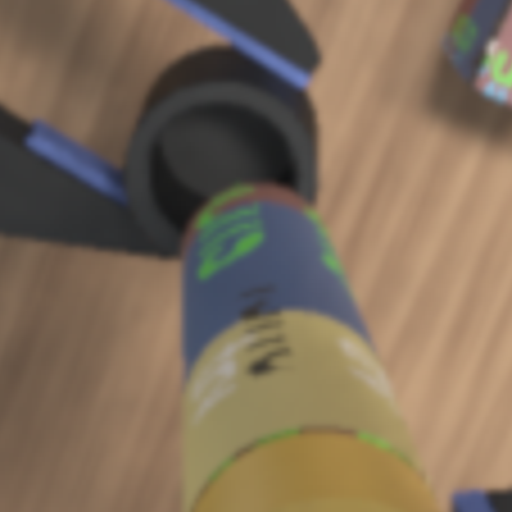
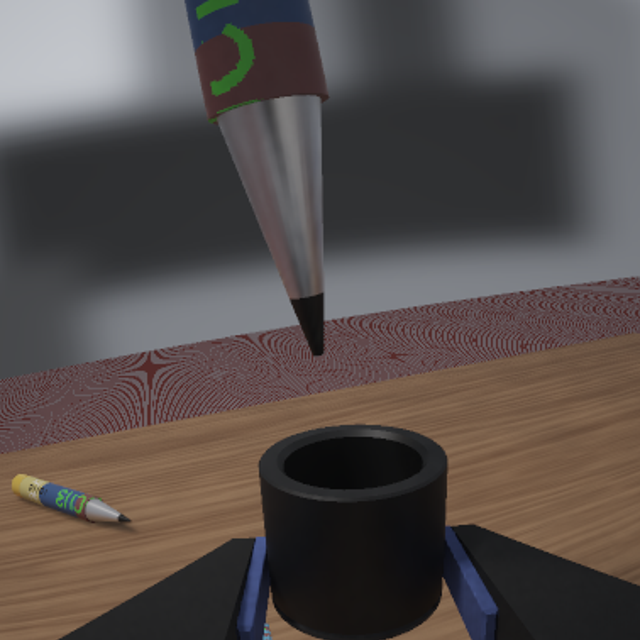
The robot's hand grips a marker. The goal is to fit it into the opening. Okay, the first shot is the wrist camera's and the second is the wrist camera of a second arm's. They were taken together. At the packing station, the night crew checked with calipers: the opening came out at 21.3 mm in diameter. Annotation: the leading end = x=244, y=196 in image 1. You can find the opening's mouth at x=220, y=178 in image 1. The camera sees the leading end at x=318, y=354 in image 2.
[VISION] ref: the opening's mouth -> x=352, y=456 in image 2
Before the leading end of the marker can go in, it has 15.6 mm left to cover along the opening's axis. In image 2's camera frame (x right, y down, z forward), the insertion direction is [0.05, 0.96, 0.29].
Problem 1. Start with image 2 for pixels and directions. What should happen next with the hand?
Swing the marker's tail end 8° to the right, pivoting on its leading end. Move the marker 4.4 mm to the right and 1.8 mm nearer to the camera. Then slide it straight in.
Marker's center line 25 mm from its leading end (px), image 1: x=252, y=236
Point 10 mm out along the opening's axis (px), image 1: x=217, y=200
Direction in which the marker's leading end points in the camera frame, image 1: [-0.03, -0.12, 0.99]
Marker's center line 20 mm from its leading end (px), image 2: x=291, y=220
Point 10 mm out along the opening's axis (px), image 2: x=350, y=393
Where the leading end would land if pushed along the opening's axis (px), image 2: x=323, y=452
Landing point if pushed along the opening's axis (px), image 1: x=248, y=162
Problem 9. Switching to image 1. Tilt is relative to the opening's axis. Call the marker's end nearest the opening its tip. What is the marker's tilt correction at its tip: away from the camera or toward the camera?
The tip needs 8° toward the camera.
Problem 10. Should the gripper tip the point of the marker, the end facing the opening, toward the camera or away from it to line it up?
Toward the camera
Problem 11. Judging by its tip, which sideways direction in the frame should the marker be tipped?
Right
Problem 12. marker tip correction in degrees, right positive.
3
